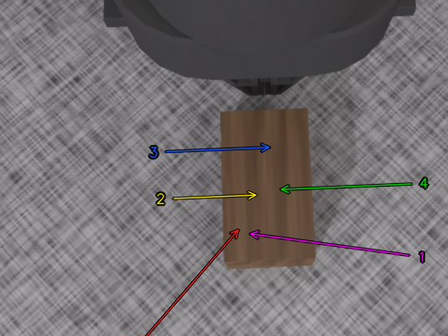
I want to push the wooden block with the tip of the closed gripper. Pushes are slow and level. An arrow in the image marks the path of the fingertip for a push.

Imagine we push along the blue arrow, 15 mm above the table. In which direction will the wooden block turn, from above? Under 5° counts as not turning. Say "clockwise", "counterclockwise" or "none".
clockwise
